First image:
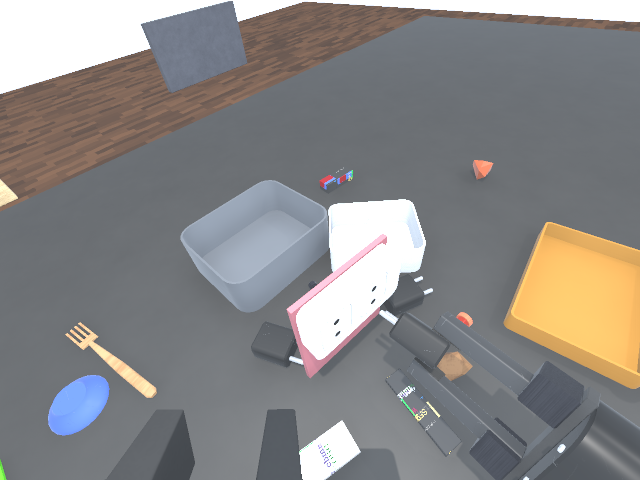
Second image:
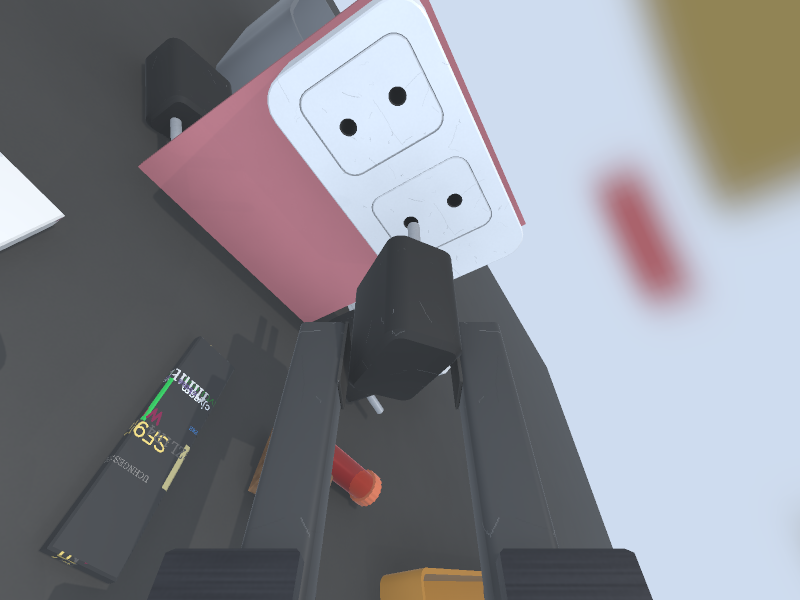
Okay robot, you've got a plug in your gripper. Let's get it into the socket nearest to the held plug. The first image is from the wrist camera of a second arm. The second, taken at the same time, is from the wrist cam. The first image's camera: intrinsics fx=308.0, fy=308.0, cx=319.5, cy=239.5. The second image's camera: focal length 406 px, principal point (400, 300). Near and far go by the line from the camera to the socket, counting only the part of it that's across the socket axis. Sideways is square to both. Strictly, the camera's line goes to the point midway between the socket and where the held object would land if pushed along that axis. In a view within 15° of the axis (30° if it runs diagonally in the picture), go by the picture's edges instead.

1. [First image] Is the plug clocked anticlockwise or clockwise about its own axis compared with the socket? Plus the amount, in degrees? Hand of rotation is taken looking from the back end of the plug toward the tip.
33° anticlockwise
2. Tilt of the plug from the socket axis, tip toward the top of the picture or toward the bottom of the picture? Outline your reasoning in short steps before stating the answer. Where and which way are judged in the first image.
Tip at (382, 311)
50 mm back along its center line: (436, 350)
If it were straight, that would be at (433, 353)
The difference has a component of 3.5 px toward the top of the picture
At about 1.3 px/mm, that's 3.5 / 1.3 = 2.7 mm
Its back end leans asin(2.7 / 50) = 3° that way, so its tip points toward the bottom of the picture
Final answer: down
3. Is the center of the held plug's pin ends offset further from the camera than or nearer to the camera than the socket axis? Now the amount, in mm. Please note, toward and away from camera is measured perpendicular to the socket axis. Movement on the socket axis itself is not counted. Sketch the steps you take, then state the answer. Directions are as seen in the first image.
The first image: tip at (382, 311), socket at (373, 295)
The second image: tip at (401, 243), socket at (432, 211)
Let g be the gap along the axis, d the offset away from the first image's camera, and s the offset downward in the first image
s ≈ 6.3 mm
In the first image it looks 14.4 mm out along the axis: 0.94 g + 0.34 d = 14.4
In the second image it looks -13.1 mm across the axis (right is positive): -0.68 d - 0.74 s = -13.1
Solving: g = 10.8 mm, d = 12.4 mm
Final answer: 12.4 mm further
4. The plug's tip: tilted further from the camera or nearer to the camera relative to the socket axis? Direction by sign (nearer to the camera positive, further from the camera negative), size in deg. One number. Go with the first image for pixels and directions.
6
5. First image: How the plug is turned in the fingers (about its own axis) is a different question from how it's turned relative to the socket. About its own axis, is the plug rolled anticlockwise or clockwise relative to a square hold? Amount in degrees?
27° clockwise
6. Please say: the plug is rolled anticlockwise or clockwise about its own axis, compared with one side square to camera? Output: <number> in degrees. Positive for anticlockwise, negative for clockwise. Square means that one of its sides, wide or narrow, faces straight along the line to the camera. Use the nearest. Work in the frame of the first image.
6
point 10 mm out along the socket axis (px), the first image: (382, 302)
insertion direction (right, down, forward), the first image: [-0.67, -0.50, 0.56]
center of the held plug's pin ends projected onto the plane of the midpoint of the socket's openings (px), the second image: (401, 228)
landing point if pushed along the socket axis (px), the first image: (373, 304)
